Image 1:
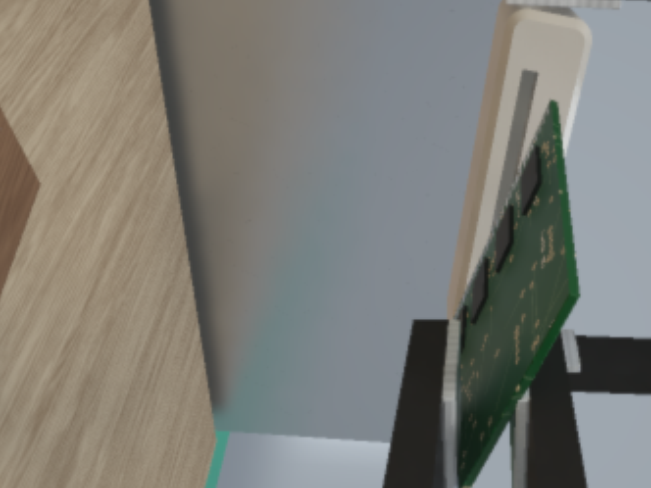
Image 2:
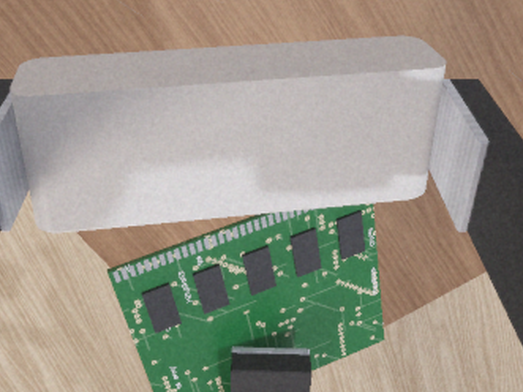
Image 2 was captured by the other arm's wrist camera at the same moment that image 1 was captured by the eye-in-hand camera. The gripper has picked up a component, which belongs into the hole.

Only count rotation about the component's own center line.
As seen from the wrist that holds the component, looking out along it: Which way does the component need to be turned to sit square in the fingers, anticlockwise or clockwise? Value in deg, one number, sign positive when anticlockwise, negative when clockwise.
+20
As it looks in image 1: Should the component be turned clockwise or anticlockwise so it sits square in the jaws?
Anticlockwise
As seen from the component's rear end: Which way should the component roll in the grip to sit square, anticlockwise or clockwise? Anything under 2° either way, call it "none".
Anticlockwise
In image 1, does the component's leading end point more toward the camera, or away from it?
Away
